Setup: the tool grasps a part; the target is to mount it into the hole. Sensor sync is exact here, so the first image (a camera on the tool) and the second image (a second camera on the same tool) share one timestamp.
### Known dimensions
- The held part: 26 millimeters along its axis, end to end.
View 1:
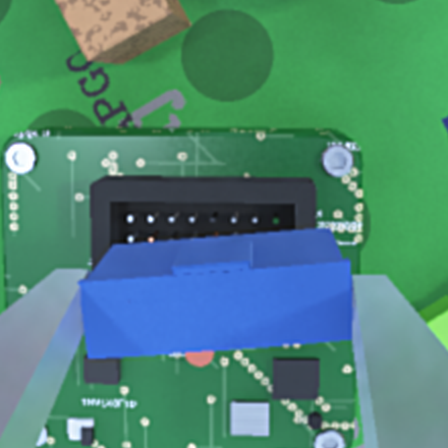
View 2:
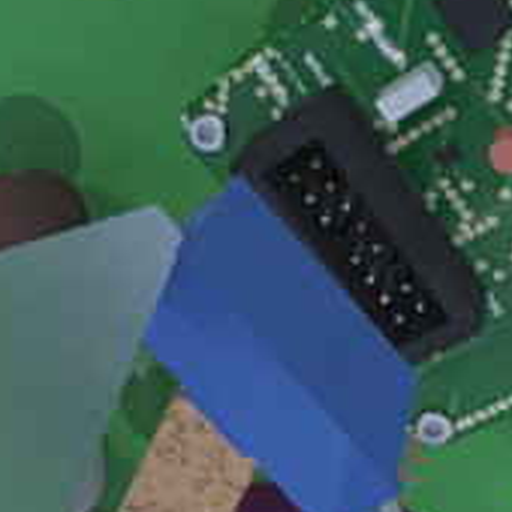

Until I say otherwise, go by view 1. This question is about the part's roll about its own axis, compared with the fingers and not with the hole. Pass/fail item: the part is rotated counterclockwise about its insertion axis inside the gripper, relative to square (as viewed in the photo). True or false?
True
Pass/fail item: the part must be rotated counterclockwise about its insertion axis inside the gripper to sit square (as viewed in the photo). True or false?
False
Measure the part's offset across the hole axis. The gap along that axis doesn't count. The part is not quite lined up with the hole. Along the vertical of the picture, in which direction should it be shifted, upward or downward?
Upward
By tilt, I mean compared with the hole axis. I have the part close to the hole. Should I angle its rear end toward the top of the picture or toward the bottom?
Top
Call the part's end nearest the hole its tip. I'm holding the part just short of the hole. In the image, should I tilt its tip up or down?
Down
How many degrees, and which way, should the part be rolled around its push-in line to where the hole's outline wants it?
5° clockwise.
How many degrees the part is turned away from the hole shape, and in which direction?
5° counterclockwise
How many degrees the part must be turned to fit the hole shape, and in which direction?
5° clockwise
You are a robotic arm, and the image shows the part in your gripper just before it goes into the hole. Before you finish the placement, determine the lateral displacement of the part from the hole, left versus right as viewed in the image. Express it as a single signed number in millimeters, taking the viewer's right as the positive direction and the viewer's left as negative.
+6.2 mm
